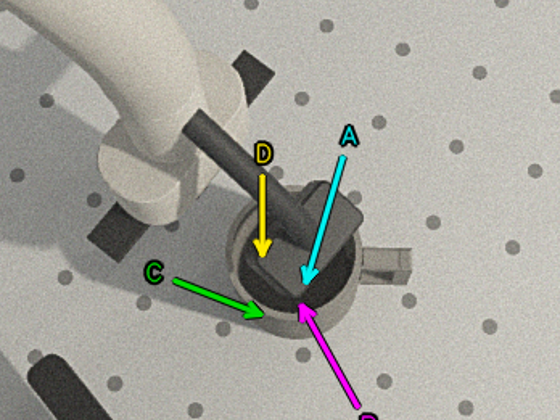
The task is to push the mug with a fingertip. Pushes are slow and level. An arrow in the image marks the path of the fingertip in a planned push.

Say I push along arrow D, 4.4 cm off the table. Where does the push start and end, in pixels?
From [262, 176] to [262, 254]

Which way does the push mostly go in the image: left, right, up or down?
down

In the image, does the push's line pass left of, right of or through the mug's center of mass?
Left of it

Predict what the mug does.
It slides, and turns counterclockwise by about 40° (seen from above).
